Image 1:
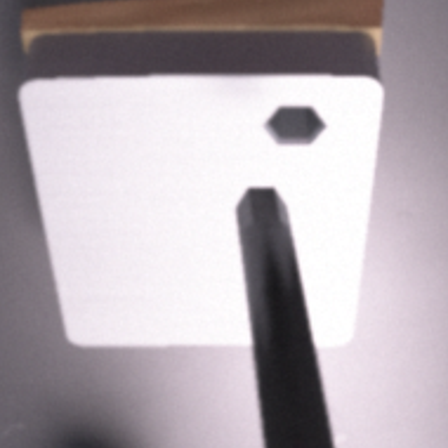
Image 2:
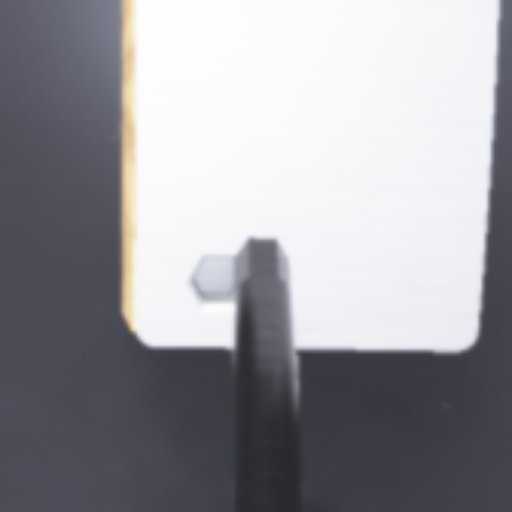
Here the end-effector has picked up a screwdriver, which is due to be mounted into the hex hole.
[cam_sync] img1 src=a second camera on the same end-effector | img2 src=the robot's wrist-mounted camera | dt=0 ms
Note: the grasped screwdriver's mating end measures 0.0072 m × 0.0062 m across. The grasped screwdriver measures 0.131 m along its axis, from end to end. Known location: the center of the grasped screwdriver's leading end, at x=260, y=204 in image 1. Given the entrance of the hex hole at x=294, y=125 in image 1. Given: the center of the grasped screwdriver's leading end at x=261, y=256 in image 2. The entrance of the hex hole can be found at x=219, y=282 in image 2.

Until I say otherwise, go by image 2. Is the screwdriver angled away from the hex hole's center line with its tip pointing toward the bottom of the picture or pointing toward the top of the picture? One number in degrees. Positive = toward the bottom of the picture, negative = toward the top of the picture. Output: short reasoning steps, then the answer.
Tip at x=261, y=256
30 mm back along its center line: x=265, y=398
If it were straight, that would be at x=288, y=315
The difference has a component of 87.7 px toward the bottom of the picture
At about 9.0 px/mm, that's 87.7 / 9.0 = 9.7 mm
Its tail end leans asin(9.7 / 30) = 19° that way, so its tip points toward the top of the picture
Answer: -19

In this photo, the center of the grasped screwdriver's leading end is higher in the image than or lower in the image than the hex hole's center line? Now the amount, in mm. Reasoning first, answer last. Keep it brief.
Tip at x=261, y=256, hex hole at x=219, y=282
Gap along the axis ≈ 9.5 mm
Pushed straight in, it lands at x=254, y=242
Its miss has a component of 41.1 px toward the top of the picture
Scale that way ≈ 7.23 px/mm
Offset = 41.1 / 7.23 = 5.7 mm
Answer: 5.7 mm higher

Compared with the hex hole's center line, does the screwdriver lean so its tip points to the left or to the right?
right

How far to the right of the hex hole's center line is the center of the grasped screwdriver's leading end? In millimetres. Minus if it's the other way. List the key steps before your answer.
Tip at x=261, y=256, hex hole at x=219, y=282
Gap along the axis ≈ 9.5 mm
Pushed straight in, it lands at x=254, y=242
Its miss has a component of 34.0 px to the right
Scale that way ≈ 7.37 px/mm
Offset = 34.0 / 7.37 = 4.6 mm
Answer: +4.6

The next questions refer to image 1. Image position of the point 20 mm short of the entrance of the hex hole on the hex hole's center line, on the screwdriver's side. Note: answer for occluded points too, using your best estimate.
x=299, y=237

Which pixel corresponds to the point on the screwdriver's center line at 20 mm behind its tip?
x=273, y=286

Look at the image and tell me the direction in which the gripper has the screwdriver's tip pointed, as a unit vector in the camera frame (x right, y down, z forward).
[-0.06, -0.67, 0.74]

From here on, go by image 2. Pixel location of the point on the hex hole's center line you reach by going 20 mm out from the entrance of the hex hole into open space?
x=230, y=320

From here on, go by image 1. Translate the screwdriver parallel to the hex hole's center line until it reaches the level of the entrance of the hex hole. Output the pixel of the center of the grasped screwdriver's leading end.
x=260, y=154
